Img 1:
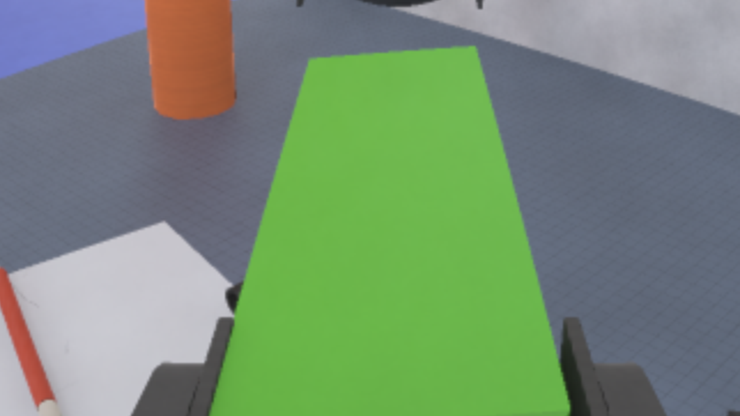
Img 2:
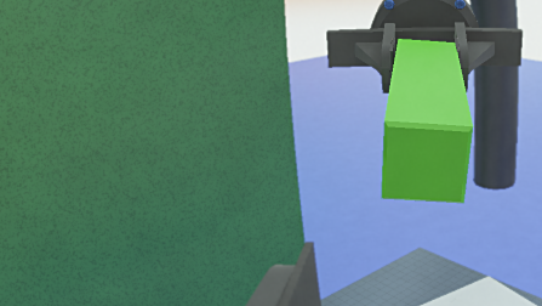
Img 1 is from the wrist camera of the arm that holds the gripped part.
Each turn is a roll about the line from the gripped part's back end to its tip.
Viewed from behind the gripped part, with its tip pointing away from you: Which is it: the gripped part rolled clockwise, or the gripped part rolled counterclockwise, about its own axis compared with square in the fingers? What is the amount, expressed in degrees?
Counterclockwise, 4 degrees

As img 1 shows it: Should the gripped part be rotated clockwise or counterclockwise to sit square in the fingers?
Clockwise

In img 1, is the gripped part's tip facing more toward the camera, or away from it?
Away
